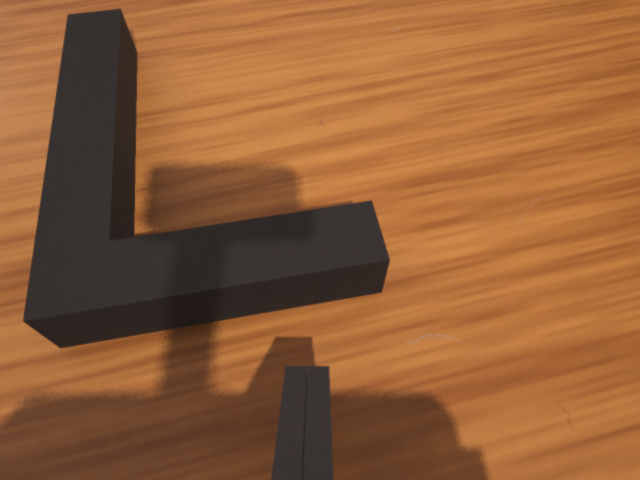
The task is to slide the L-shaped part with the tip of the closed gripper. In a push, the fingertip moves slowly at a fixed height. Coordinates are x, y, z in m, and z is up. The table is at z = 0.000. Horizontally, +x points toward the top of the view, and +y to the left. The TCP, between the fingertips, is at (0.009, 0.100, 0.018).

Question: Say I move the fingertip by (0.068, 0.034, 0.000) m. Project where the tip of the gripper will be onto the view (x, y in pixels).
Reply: (209, 188)

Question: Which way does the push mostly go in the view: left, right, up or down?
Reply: up

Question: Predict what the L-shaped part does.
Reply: It slides, and turns counterclockwise by about 10° (seen from above).
